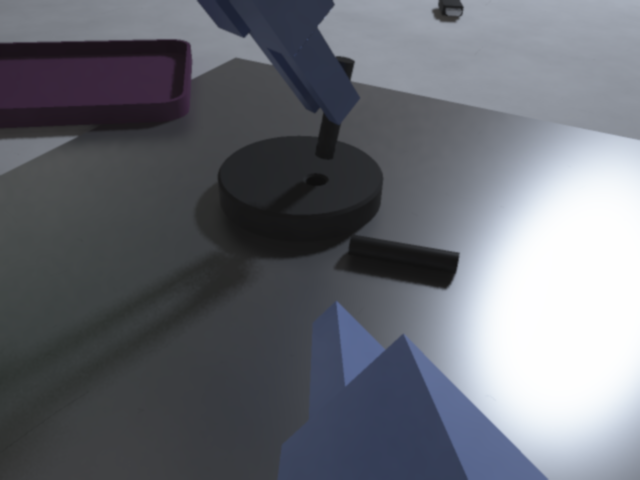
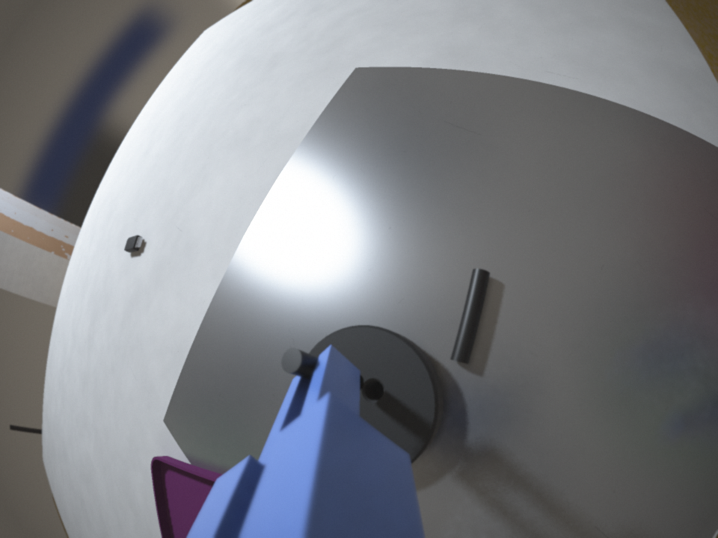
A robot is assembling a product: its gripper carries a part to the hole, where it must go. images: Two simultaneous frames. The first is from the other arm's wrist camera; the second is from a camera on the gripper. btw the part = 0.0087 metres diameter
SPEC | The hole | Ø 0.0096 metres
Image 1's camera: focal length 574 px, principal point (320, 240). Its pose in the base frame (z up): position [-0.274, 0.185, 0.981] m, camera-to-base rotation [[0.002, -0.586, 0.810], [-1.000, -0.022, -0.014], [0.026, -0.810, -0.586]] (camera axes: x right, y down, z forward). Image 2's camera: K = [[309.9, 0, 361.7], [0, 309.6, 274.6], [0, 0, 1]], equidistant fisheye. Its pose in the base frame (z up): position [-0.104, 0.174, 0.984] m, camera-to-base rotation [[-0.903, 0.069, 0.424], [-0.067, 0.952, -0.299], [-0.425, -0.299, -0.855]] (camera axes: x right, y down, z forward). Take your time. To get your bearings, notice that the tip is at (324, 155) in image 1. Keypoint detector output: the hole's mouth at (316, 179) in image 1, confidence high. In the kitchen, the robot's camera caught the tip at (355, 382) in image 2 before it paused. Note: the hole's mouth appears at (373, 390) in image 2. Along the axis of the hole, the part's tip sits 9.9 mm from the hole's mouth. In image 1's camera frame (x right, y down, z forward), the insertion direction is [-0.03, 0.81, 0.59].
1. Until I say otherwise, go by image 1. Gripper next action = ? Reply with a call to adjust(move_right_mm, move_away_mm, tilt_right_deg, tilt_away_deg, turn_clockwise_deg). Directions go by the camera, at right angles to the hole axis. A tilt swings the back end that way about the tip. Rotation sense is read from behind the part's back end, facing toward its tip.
adjust(-3.4, -4.6, -9, -4, 0)
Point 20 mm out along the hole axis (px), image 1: (317, 139)
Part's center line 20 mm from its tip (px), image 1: (333, 113)
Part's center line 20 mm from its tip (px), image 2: (330, 374)
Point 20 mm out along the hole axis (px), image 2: (353, 392)
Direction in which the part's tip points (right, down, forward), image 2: [0.46, 0.45, 0.77]
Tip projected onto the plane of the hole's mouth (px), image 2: (364, 382)
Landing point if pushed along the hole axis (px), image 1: (323, 174)

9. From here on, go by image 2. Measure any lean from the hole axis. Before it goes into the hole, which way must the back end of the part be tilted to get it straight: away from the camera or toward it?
The back end must be tilted 2° toward the camera.
